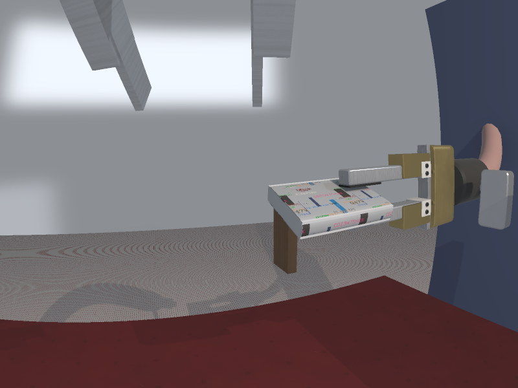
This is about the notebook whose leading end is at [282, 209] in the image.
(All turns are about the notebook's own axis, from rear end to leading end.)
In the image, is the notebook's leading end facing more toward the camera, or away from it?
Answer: Toward
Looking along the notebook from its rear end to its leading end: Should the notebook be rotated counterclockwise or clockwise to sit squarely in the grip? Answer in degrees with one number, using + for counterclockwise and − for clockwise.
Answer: -19
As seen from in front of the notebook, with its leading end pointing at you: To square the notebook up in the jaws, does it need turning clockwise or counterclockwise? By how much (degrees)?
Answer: 19° counterclockwise
